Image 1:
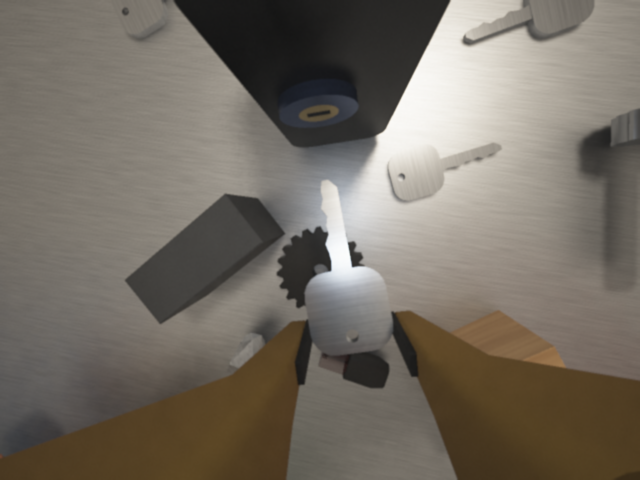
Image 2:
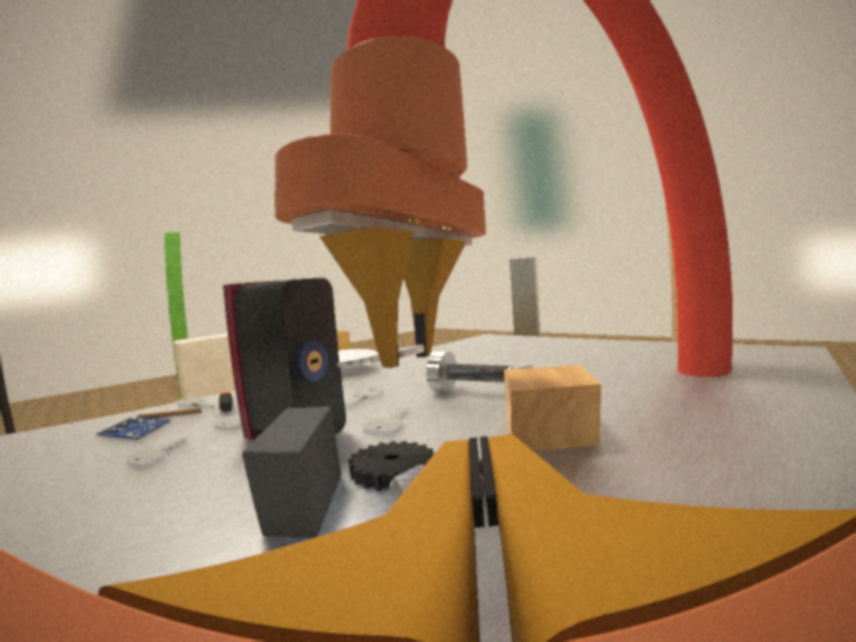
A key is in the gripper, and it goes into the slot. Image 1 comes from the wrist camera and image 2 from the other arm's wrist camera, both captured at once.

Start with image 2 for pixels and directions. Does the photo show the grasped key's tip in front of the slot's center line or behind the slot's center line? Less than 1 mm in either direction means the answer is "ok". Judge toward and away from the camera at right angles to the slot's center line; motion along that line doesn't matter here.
ok
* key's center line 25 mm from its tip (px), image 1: (338, 256)
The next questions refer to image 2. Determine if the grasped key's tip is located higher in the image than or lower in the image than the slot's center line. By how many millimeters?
0.9 mm lower
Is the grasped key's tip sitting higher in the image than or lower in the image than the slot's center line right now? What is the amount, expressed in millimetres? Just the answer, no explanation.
0.9 mm lower
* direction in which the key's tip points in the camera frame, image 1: [-0.17, -0.98, 0.08]
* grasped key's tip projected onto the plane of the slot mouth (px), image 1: (317, 114)
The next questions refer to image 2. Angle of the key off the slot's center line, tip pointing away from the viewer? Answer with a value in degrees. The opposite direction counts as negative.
-1
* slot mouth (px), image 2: (314, 361)
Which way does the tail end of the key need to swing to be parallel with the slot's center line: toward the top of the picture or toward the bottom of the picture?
down
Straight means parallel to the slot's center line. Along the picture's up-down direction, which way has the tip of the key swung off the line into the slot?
Downward
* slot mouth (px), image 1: (318, 113)
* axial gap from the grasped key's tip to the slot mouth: 21.3 mm
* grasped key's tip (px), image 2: (338, 364)
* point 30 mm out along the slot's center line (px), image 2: (349, 363)
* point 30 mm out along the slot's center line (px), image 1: (330, 207)
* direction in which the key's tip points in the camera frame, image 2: [-0.87, 0.20, 0.44]
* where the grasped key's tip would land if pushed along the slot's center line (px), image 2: (313, 362)
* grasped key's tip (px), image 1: (325, 181)
